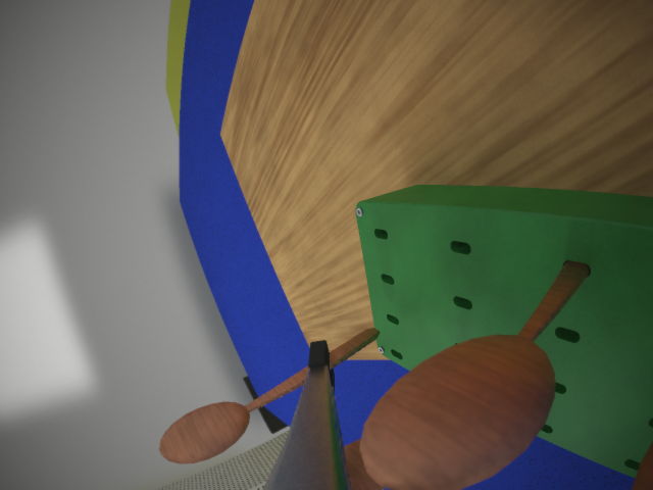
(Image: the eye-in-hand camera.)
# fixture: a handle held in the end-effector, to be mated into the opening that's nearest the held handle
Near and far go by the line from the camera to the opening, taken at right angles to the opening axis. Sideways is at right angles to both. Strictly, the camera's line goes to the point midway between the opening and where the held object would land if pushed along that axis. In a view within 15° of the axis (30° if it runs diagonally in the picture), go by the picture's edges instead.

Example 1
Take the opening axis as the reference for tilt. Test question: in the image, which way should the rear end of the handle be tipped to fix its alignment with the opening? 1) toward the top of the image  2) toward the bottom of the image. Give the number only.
1
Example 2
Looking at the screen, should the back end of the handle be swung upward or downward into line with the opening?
upward
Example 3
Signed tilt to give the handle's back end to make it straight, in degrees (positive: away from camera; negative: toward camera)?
+3.6°
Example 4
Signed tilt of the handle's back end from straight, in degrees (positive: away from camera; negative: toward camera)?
-3.6°
